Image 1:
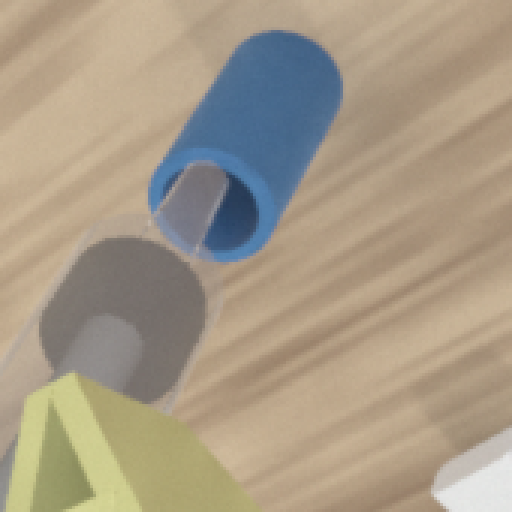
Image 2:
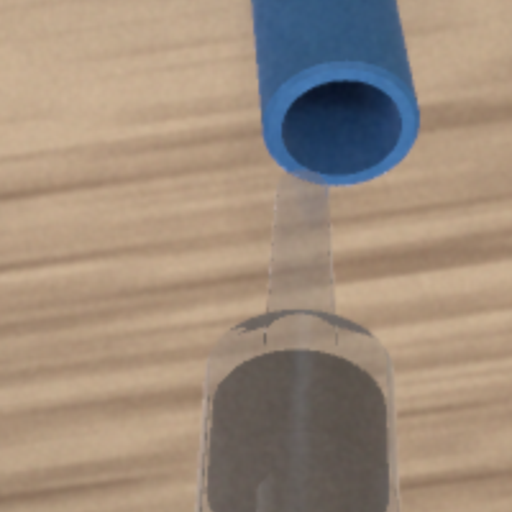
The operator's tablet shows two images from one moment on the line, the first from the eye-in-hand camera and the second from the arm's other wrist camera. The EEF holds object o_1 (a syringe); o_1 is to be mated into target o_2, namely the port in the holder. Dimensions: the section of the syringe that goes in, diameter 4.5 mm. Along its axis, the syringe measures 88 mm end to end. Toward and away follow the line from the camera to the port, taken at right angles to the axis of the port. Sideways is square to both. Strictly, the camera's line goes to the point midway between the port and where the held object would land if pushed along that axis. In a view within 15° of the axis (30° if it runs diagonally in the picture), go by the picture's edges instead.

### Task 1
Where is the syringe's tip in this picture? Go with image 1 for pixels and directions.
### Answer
[205, 180]

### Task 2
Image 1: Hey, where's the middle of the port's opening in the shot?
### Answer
[209, 208]

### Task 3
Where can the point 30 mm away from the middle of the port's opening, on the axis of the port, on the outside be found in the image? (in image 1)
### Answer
[77, 427]

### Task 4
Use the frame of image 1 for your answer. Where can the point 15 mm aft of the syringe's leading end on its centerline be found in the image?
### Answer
[152, 271]

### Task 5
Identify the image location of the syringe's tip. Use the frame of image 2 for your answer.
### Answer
[302, 190]

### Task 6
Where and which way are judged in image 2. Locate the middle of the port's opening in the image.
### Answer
[341, 128]

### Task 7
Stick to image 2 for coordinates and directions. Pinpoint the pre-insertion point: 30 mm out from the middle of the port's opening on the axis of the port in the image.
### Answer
[392, 477]

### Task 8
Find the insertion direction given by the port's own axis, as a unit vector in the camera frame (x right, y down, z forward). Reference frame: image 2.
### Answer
[-0.05, -0.52, 0.85]

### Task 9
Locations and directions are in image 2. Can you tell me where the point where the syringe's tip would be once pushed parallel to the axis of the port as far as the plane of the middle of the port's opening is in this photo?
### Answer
[299, 166]

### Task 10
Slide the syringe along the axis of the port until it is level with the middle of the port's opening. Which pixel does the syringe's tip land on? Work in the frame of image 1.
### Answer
[214, 164]

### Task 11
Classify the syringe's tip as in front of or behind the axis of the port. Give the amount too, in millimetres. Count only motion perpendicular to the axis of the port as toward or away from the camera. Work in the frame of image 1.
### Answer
In front, 4 mm

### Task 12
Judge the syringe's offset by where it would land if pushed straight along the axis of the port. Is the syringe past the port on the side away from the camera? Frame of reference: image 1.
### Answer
No

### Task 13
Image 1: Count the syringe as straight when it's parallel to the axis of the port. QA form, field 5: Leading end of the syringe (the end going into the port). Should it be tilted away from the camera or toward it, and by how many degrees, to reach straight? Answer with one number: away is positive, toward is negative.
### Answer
-5°

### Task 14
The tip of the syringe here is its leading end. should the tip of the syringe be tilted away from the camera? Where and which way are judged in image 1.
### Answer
no

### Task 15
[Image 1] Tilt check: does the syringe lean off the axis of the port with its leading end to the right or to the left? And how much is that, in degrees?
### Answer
Left, 1 degree

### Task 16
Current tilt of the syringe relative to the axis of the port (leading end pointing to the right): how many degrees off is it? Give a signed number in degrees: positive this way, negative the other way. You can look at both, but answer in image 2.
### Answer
+5

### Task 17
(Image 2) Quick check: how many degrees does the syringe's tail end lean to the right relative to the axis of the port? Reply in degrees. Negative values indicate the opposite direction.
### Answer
-5

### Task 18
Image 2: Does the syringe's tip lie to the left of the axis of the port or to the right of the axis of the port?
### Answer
Left

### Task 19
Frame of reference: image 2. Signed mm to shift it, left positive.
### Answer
-3 mm

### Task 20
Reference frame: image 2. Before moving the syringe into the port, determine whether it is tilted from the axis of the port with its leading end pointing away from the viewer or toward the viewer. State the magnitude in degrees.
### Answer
Toward, 1 degree
